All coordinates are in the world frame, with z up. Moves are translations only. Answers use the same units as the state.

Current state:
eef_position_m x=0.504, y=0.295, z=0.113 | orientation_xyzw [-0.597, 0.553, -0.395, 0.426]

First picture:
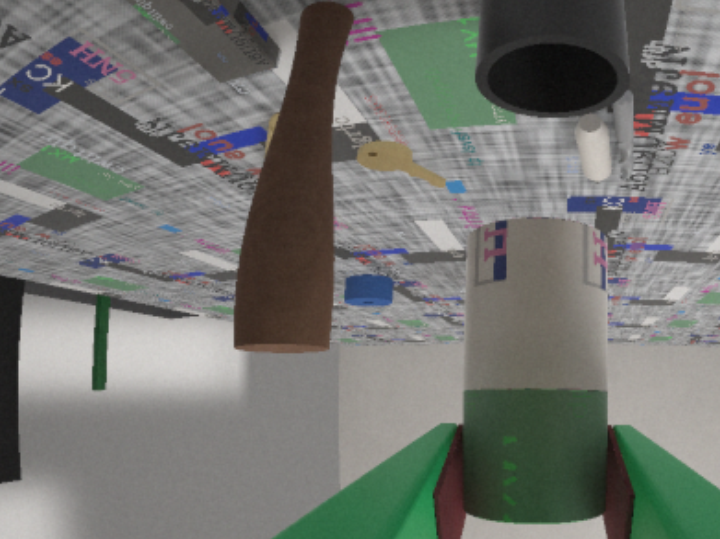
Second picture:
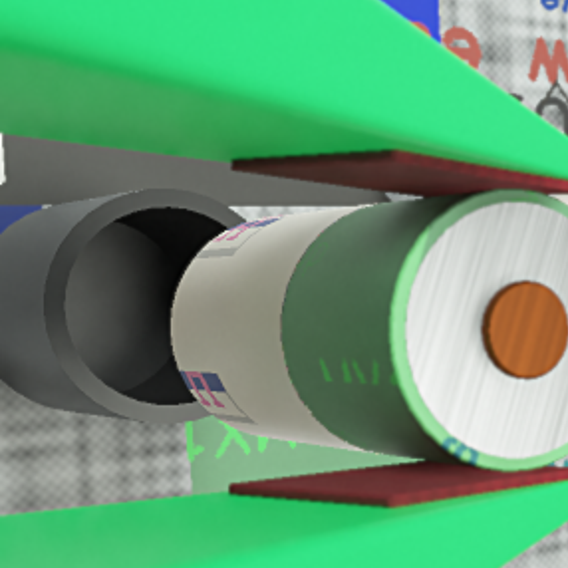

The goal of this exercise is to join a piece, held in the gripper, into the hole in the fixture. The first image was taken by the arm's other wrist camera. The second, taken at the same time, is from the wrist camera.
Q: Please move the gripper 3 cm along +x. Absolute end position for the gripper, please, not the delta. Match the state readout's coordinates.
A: x=0.534, y=0.295, z=0.113
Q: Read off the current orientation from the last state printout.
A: [-0.597, 0.553, -0.395, 0.426]
